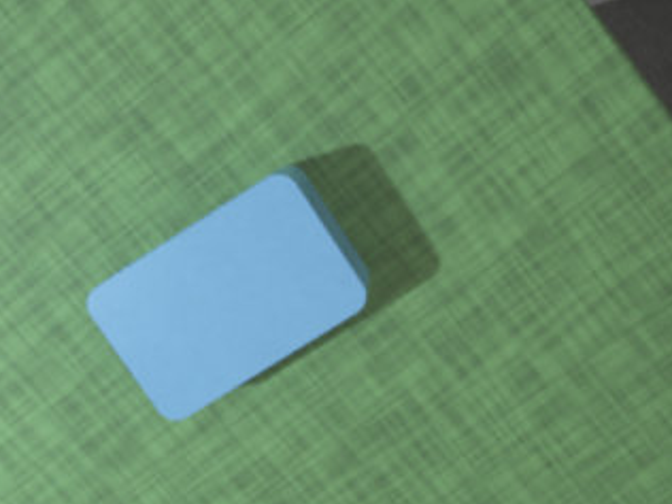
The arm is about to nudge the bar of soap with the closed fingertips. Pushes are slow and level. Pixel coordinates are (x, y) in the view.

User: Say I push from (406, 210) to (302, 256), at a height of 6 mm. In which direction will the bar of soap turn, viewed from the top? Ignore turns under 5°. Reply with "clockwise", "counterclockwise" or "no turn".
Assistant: no turn
